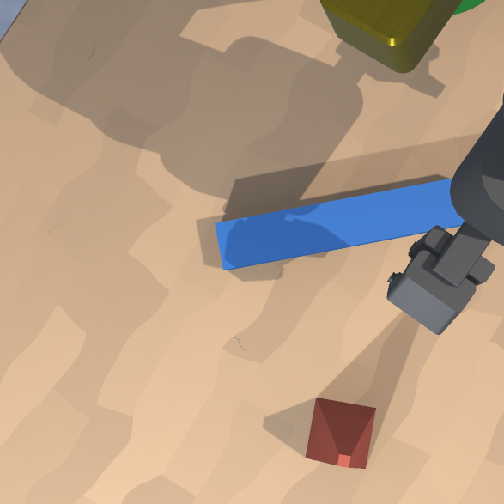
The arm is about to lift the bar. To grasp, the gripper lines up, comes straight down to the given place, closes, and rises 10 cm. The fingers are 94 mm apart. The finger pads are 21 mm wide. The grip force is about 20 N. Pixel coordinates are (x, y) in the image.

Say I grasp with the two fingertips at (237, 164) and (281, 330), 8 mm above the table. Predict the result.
It's held firmly, and lifts cleanly.
